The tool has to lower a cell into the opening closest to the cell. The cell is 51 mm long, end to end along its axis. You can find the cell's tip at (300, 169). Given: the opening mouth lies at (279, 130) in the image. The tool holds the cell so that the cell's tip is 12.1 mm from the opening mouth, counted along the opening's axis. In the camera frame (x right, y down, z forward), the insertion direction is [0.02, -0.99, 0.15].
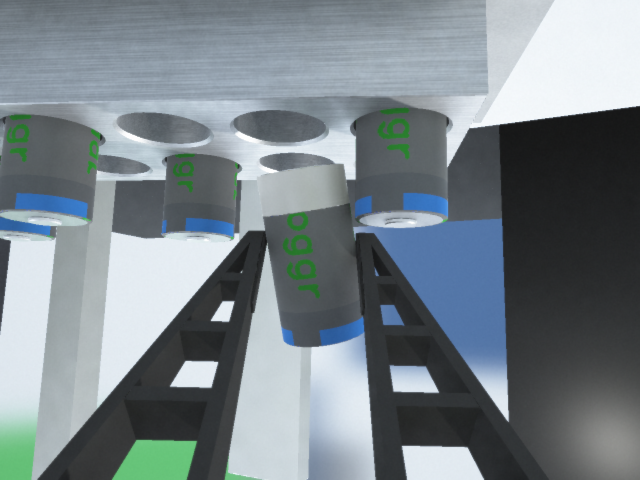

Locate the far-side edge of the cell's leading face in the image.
(297, 171)

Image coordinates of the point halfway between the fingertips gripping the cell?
(311, 237)

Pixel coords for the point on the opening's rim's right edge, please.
(325, 132)

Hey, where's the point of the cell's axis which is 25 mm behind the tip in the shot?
(313, 252)

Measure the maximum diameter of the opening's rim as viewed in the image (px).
92

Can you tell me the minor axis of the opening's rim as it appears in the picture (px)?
34

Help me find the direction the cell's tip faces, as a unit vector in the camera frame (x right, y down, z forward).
[-0.15, -0.98, -0.10]

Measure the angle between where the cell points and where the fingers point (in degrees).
63

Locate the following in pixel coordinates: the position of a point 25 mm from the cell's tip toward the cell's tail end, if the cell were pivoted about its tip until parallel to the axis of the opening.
(297, 253)

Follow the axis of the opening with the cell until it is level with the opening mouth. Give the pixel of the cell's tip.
(301, 130)

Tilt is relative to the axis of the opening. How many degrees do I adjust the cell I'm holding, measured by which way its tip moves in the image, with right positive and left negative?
11°

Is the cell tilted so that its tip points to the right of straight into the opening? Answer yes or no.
no

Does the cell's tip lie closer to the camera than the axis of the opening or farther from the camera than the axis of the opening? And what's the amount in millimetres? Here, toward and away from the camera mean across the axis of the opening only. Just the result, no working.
0.5 mm closer

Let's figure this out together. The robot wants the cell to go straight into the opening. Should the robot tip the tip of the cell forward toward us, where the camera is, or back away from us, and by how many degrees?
Back away from us, 14 degrees.

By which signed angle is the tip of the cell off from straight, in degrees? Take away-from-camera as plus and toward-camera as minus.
-14°
